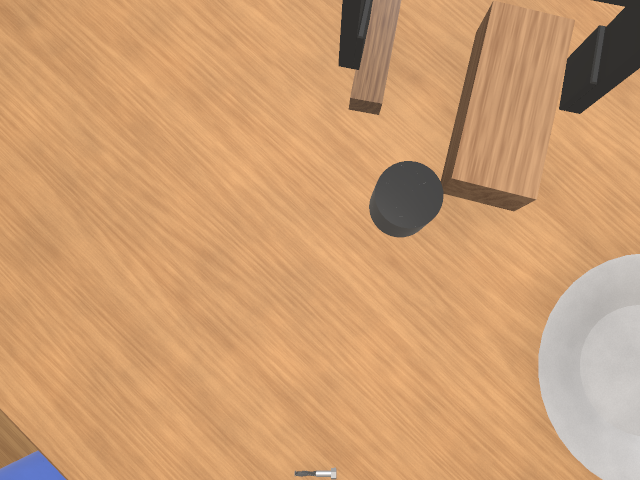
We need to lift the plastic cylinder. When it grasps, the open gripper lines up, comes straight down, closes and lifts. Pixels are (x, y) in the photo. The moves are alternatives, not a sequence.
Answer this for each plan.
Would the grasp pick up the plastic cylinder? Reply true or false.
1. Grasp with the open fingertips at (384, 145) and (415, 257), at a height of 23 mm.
true
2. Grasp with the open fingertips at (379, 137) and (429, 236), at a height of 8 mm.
true
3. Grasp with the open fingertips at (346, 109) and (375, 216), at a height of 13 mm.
false
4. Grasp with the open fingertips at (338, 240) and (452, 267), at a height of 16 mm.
false
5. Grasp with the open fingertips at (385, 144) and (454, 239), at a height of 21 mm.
true
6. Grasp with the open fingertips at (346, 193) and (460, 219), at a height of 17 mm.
true
